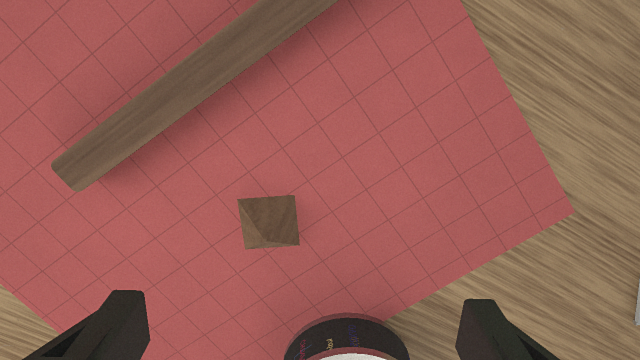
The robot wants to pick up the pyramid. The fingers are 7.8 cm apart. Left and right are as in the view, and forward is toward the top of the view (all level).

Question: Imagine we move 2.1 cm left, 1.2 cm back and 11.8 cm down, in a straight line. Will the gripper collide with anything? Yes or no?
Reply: No
